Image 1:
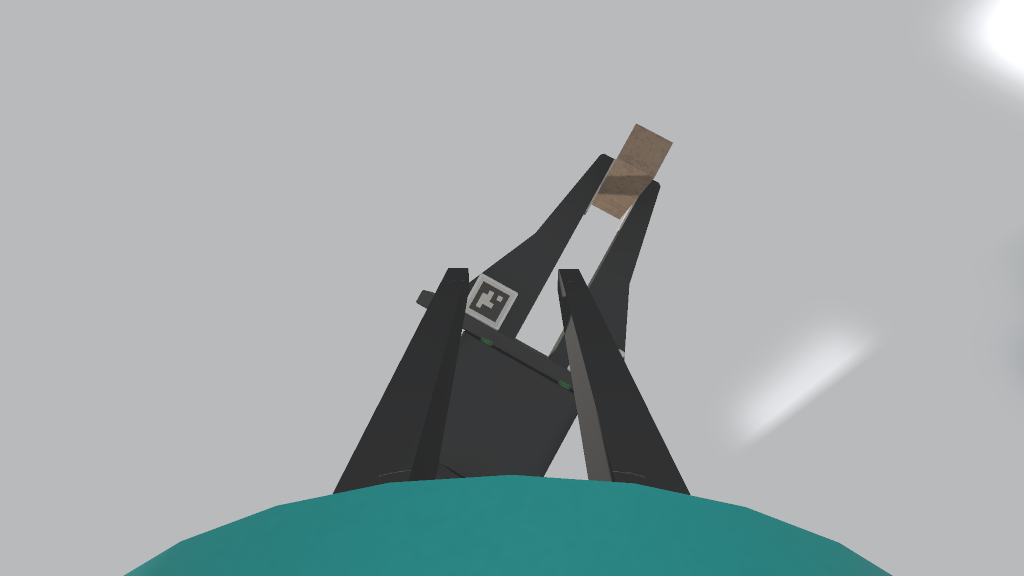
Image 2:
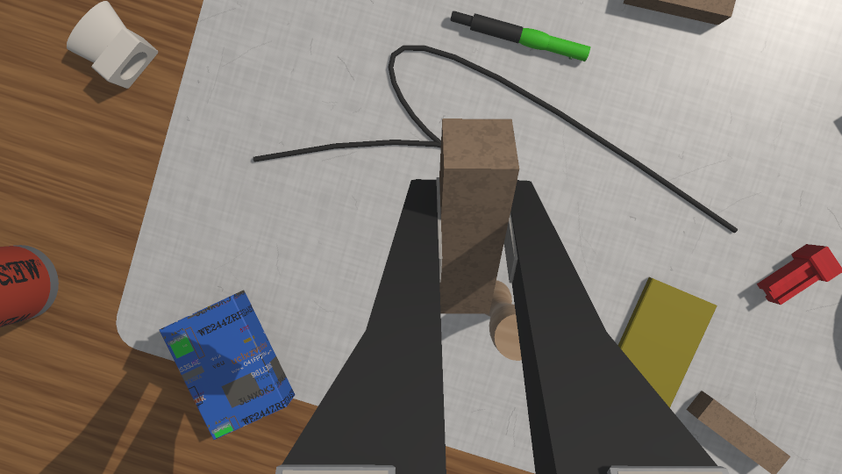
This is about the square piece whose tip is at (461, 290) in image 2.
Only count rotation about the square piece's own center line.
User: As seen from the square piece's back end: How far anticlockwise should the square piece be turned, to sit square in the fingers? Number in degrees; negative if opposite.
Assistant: 0
